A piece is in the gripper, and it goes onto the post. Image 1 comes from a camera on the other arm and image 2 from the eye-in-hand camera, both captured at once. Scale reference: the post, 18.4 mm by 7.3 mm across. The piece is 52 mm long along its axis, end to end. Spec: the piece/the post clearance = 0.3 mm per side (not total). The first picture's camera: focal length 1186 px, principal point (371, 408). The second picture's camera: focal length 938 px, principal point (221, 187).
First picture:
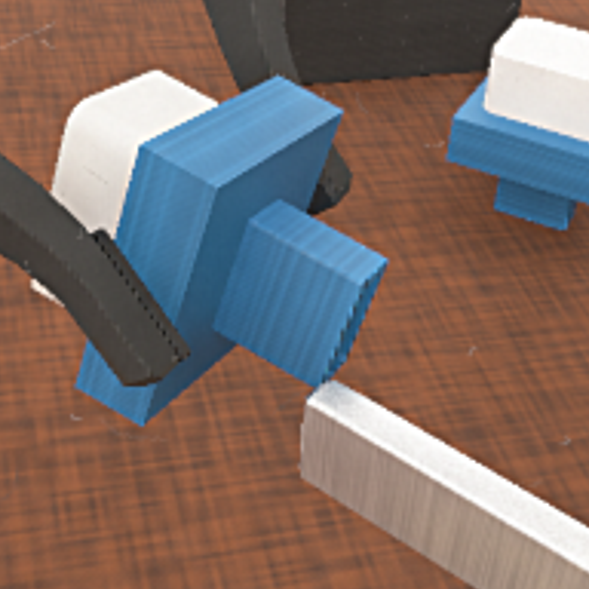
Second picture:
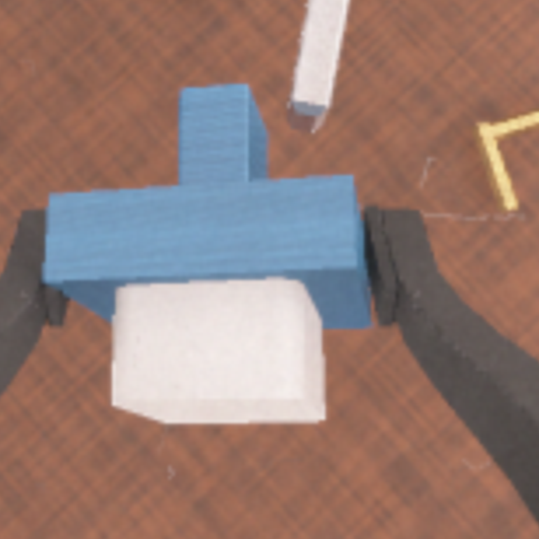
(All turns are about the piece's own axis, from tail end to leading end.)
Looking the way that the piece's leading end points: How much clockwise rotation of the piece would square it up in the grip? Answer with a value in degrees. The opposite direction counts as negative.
11.2
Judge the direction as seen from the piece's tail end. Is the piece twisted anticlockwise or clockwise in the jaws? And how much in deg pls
Anticlockwise, 11.2°
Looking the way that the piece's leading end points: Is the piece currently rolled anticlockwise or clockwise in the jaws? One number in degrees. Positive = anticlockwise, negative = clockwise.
11.2
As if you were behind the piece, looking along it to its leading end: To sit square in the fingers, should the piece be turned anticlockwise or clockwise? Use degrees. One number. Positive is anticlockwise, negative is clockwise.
-11.2
